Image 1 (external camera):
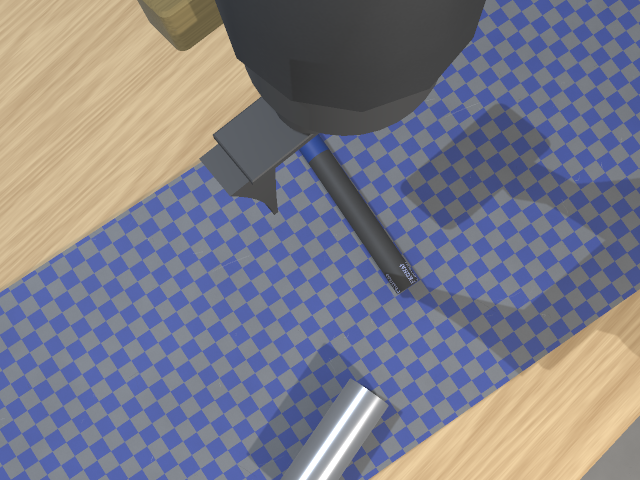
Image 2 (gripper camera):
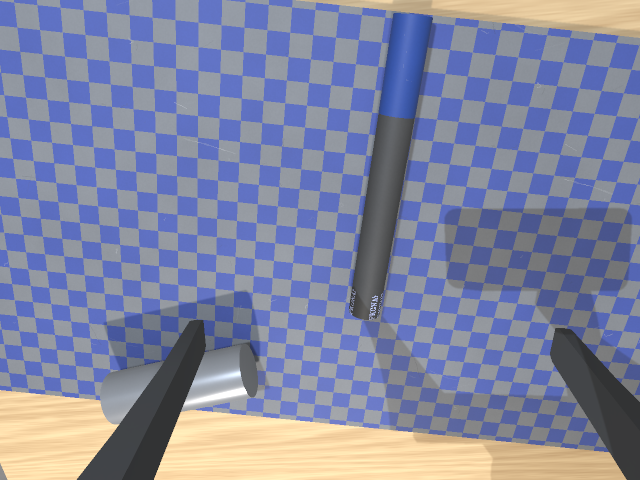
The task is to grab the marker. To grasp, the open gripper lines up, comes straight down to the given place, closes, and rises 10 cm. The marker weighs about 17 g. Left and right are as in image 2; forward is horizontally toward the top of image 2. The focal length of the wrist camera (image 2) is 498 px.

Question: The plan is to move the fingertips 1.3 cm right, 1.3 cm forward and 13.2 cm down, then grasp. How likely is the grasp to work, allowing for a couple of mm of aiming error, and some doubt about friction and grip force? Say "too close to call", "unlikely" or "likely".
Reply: likely

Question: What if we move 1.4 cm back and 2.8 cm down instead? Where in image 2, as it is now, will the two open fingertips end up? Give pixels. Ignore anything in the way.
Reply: [233, 320] and [503, 326]

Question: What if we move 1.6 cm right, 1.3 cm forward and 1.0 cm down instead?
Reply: [278, 261] and [615, 267]

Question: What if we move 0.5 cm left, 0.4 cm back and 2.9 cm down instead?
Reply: [213, 289] and [490, 294]

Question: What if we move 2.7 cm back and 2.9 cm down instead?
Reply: [236, 356] and [496, 362]

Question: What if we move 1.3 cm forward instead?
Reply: [199, 283] and [563, 290]

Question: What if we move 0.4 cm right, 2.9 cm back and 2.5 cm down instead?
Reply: [249, 371] and [515, 378]

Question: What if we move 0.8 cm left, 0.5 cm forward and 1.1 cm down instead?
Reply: [182, 289] and [503, 296]
